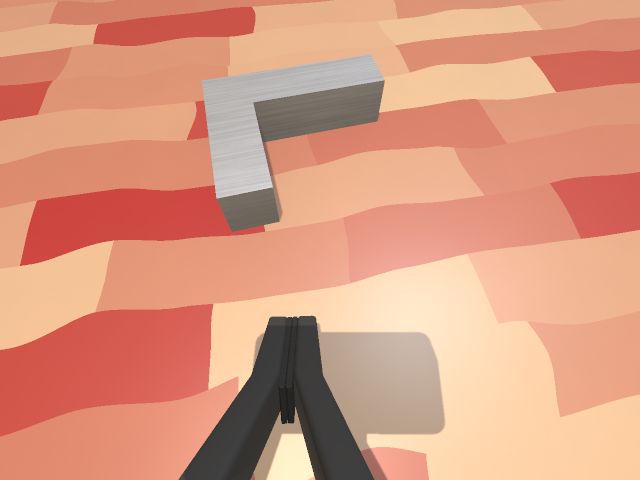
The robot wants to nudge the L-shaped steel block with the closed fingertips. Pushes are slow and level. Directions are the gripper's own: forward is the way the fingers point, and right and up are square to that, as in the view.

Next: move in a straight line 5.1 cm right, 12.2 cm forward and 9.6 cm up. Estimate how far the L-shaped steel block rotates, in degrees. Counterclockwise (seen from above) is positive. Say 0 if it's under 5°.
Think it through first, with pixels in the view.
The push goes from [293, 332] to [381, 76].
In the view, it goes mostly up.
The center of mass is at [277, 124]. Projected to the push's height, it's at [276, 118].
The push's line passes right of the center of mass.
Pushing up, right of the center of mass, turns it counterclockwise.
Answer: 16
